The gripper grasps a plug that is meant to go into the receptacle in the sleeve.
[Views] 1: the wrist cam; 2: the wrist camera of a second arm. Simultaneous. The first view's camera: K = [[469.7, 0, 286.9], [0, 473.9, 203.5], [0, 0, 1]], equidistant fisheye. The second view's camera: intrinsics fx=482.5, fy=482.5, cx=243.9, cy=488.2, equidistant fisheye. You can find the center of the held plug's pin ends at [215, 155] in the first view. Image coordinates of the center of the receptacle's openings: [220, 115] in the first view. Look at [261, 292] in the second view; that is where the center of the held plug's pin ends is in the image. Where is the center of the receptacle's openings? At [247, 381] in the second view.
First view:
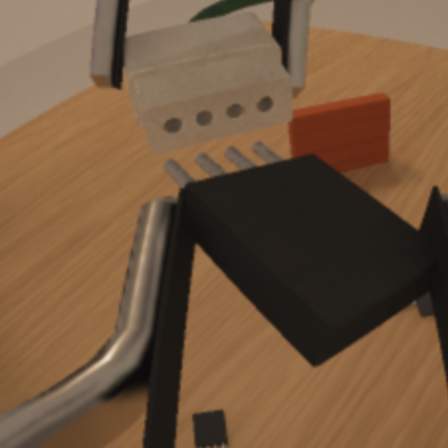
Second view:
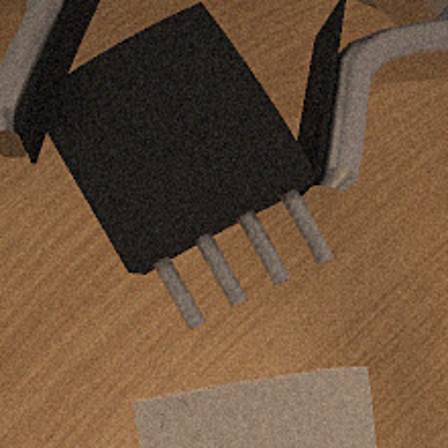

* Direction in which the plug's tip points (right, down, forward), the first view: [-0.65, -0.54, 0.54]
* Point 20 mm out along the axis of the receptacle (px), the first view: [257, 203]
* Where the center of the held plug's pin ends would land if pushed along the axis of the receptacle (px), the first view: [202, 118]
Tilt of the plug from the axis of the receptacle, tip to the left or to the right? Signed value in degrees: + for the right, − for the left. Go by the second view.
19
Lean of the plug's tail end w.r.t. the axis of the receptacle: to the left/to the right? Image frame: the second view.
Left
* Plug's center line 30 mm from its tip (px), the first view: [370, 289]
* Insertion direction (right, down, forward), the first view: [-0.34, -0.69, 0.64]
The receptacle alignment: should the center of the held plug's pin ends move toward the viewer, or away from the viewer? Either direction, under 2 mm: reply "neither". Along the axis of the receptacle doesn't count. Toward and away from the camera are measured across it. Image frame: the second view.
neither
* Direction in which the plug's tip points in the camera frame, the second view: [0.47, 0.82, 0.33]
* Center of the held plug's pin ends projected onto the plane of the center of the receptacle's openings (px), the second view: [274, 377]
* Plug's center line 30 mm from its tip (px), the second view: [130, 74]
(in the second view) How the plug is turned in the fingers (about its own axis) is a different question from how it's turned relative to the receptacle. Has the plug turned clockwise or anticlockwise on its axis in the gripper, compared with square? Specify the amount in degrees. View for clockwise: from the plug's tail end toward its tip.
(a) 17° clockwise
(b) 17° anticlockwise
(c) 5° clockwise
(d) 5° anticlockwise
a
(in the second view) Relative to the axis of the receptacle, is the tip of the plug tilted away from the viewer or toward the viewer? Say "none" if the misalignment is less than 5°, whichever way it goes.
Away
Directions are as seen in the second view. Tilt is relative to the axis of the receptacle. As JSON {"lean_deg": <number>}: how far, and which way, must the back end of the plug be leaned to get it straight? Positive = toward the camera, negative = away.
{"lean_deg": -7}
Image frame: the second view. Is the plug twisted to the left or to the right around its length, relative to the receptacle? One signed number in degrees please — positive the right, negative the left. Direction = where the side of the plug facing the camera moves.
-19
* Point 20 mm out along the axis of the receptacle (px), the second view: [218, 201]
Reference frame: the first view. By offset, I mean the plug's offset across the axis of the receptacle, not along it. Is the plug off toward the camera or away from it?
toward
